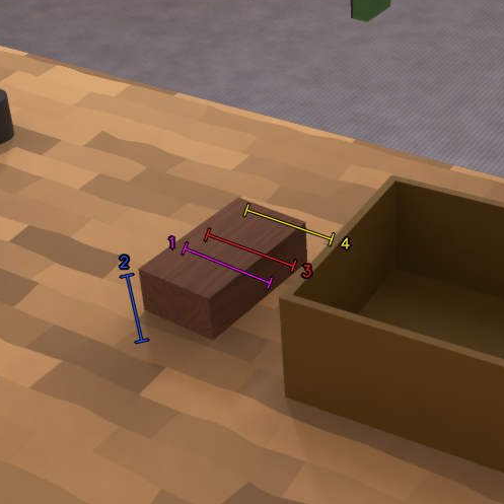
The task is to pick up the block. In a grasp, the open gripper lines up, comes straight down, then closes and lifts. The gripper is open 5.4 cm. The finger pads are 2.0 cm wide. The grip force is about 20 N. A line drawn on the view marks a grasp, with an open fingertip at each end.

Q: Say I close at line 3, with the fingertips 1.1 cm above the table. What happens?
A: It's held firmly, and lifts cleanly.
